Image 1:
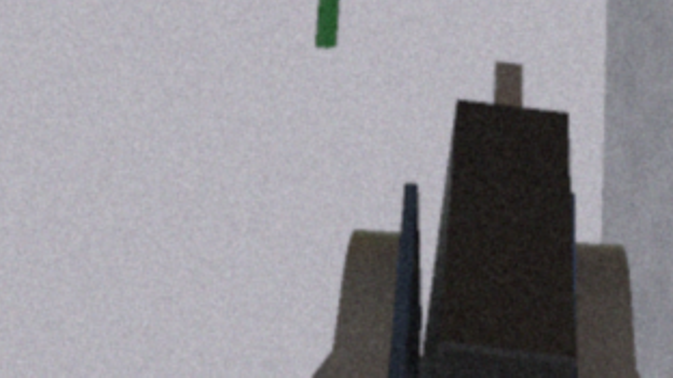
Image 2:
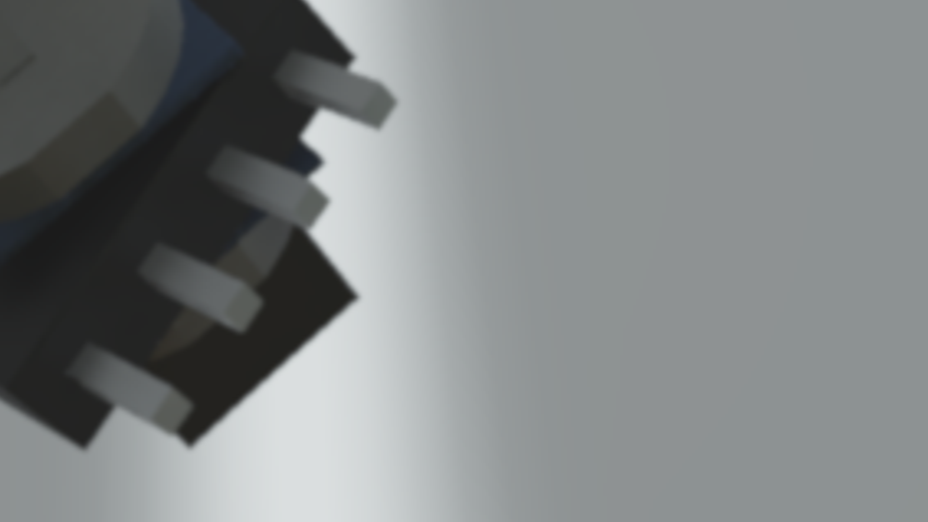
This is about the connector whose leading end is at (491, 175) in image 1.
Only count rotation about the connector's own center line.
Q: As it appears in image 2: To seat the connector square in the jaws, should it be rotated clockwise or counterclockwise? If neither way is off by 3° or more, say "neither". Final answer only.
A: Clockwise
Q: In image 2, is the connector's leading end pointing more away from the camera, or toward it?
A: Toward
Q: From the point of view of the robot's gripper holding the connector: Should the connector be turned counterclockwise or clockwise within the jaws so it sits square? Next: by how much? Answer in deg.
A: 5° counterclockwise
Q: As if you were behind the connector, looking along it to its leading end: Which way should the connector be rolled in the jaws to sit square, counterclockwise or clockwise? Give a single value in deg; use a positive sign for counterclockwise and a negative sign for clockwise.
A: 5
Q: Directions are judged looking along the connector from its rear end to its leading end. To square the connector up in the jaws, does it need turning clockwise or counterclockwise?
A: Counterclockwise
